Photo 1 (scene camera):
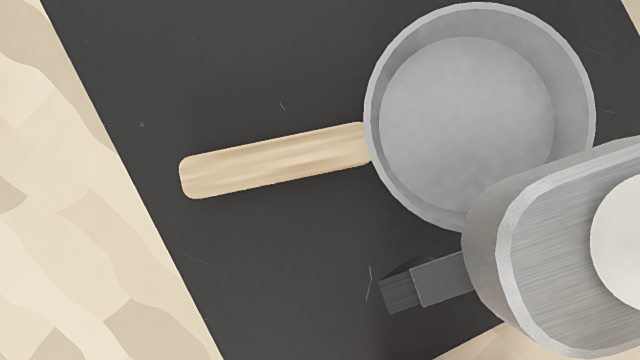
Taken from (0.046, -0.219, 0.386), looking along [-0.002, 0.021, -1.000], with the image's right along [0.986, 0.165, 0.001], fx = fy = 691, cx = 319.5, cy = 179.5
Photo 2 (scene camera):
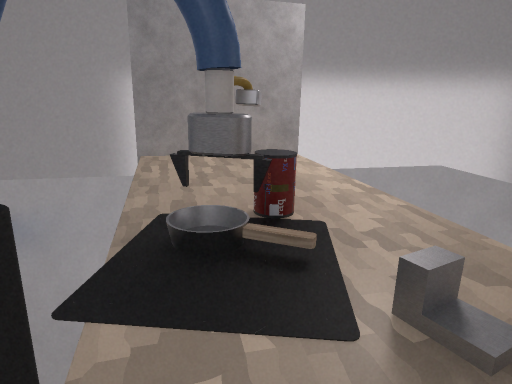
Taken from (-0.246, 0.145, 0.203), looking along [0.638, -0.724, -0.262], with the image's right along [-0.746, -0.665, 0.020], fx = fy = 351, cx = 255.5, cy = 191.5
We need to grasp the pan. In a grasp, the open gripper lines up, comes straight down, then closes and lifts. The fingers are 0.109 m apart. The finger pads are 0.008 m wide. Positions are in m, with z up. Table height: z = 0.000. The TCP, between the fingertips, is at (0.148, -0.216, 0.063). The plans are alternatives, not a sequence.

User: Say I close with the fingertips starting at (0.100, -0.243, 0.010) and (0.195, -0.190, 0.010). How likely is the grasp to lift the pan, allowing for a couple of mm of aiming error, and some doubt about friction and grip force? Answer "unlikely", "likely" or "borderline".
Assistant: unlikely

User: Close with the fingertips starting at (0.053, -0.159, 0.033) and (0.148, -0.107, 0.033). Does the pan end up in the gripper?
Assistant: No

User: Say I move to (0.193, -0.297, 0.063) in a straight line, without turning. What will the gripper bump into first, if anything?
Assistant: The can

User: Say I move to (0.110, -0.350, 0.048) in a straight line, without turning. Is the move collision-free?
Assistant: No.

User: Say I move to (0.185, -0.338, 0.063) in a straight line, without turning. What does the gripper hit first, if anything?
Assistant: The can
